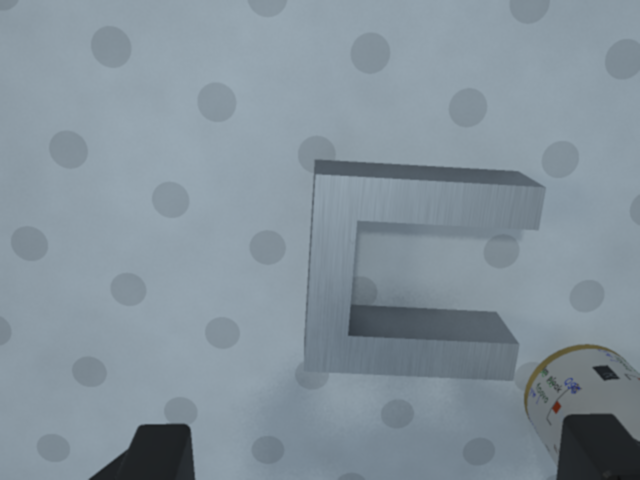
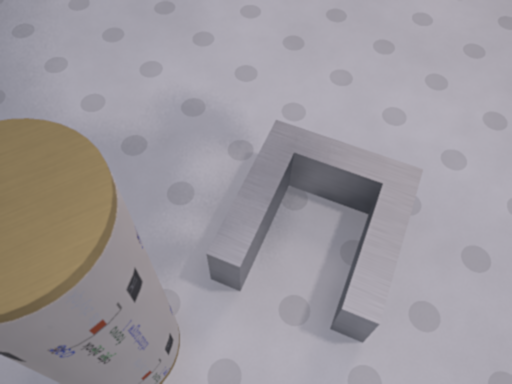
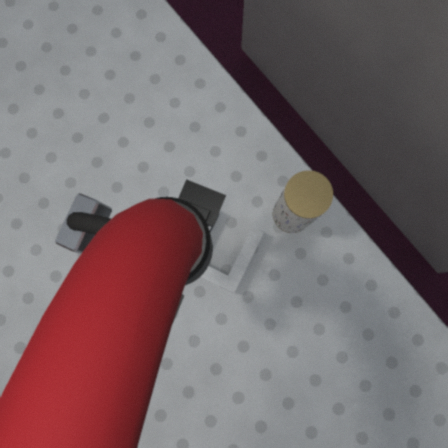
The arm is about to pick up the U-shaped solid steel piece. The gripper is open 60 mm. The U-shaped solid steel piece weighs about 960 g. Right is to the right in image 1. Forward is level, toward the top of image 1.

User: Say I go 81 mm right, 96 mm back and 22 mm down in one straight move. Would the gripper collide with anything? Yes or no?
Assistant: No
